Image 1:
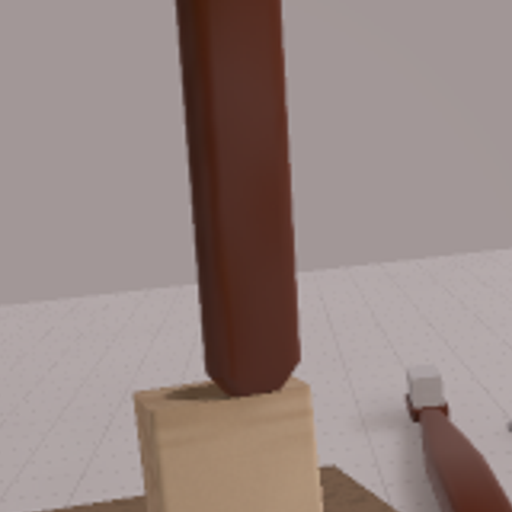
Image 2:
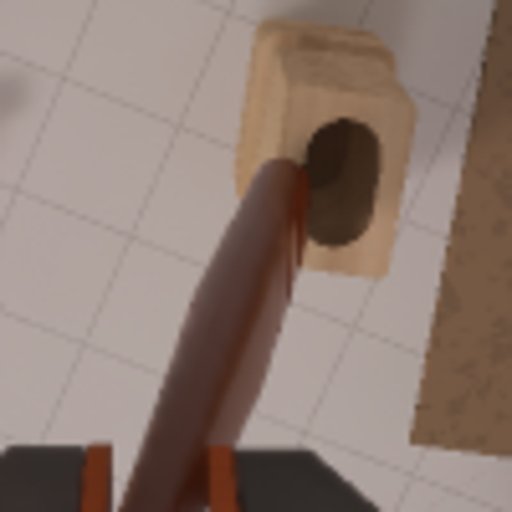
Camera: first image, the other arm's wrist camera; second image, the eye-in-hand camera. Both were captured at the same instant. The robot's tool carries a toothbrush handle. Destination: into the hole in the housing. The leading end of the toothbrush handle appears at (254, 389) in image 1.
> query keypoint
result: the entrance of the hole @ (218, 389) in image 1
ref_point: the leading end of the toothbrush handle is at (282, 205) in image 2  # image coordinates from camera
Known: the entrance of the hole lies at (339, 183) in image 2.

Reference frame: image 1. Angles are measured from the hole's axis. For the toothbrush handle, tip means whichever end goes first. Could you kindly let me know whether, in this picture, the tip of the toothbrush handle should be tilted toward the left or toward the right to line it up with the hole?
The tip should be tilted toward the right.
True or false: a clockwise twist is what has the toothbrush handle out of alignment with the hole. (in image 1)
False
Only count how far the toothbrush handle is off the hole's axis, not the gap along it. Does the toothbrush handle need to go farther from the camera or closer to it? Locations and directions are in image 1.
Farther from the camera, by 6.3 mm.
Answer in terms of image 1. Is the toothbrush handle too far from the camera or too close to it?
Too close to the camera, by 6.3 mm.
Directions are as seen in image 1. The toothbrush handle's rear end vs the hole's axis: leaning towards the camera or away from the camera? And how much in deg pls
towards, 9°
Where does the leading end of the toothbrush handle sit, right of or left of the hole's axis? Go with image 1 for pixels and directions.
right
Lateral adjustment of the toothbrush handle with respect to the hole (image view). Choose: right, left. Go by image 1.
Left
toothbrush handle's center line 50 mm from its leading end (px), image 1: (232, 62)
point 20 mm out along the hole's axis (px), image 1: (204, 266)
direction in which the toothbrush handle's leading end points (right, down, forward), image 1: [0.09, 0.94, 0.33]
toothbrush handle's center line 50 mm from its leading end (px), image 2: (241, 307)
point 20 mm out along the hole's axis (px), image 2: (355, 220)
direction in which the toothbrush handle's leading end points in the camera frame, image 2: [0.14, -0.19, 0.97]
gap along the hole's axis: 0.6 mm
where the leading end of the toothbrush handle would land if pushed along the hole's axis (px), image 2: (282, 204)
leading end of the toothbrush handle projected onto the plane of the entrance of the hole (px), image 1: (255, 393)
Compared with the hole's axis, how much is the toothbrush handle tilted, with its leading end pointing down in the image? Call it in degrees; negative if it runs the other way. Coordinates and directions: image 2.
1
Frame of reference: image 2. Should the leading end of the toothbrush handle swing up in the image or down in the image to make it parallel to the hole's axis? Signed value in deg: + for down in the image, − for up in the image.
-1
